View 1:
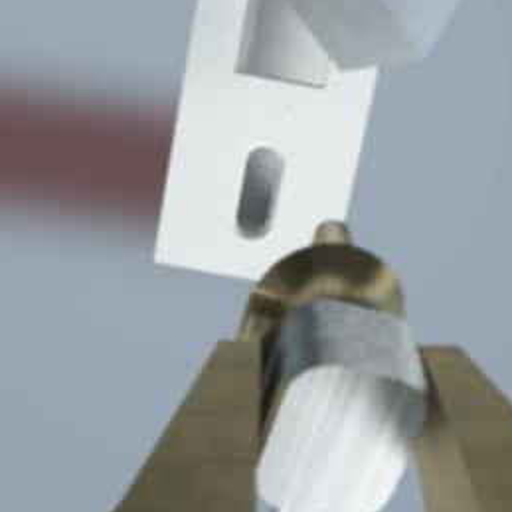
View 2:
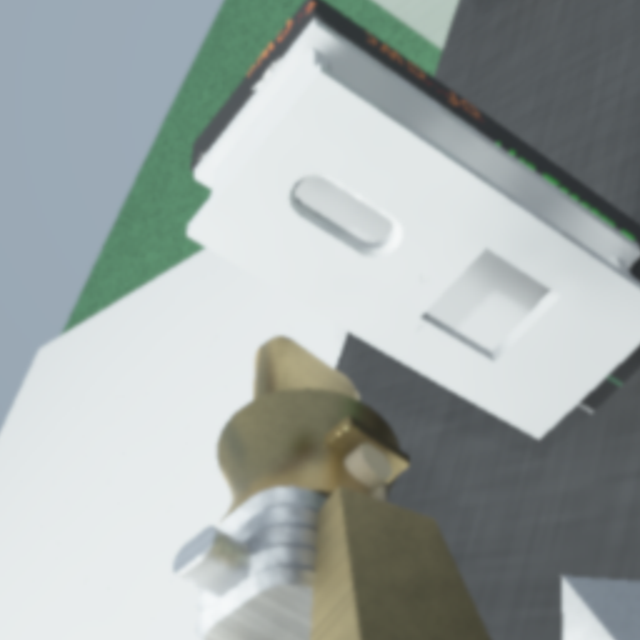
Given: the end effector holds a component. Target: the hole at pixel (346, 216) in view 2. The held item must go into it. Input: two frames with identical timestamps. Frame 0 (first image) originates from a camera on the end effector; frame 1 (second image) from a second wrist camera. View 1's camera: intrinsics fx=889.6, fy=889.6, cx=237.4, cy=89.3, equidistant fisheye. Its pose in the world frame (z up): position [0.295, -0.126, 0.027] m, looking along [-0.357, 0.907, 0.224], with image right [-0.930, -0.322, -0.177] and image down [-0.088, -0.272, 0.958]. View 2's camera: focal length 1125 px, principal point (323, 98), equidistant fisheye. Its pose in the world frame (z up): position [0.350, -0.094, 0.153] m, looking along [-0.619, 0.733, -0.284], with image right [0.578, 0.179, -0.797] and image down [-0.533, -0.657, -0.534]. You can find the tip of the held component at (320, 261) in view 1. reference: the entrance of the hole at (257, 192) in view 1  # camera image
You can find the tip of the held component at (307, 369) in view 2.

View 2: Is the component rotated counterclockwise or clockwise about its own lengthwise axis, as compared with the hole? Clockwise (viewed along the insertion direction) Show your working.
Across its tip, its midline runs from (267, 340) to (346, 396)
Matched to the hole, that would run from (264, 343) to (349, 393)
So it's rolled about 5° clockwise
Answer: Clockwise
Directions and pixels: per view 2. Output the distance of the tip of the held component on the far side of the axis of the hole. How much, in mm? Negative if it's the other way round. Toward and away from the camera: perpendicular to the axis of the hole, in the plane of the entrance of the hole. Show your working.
View 2: tip at (307, 369), hole at (346, 216)
View 1: tip at (320, 261), hole at (257, 192)
Let g be the gap along the axis, d the offset away from view 2's camera, and s the offset to the right in view 2
s ≈ -7.9 mm
In view 2 it looks 22.1 mm out along the axis: 0.52 g + 0.86 d + 0.03 s = 22.1
In view 1 it looks 11.6 mm out along the axis: 0.33 g - 0.51 d - 0.8 s = 11.6
Solving: g = 29.0 mm, d = 8.4 mm
Answer: 8.4
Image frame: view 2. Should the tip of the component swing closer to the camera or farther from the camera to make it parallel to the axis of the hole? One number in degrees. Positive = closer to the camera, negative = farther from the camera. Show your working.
If it were straight, the component would be seen about 39° from end-on
It's seen about 38° from end-on
Its rear end leans 39 - 38 = 1° closer to the camera, so its tip points farther from the camera
Answer: 1
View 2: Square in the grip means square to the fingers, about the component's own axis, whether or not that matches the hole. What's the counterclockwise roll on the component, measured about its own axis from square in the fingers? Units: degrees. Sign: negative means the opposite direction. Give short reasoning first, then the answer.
Across its tip, its midline runs from (267, 340) to (346, 396)
Square in the fingers, that would run from (260, 348) to (354, 388)
So it's rolled about 14° clockwise
Answer: -14
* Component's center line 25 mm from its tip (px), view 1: (328, 332)
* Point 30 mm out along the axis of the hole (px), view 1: (255, 250)
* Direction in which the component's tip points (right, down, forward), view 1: [0.04, -0.25, 0.97]
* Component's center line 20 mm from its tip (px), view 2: (309, 458)
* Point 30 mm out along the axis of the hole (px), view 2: (358, 322)
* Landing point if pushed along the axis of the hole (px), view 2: (302, 262)
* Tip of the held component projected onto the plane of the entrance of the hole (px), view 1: (312, 203)
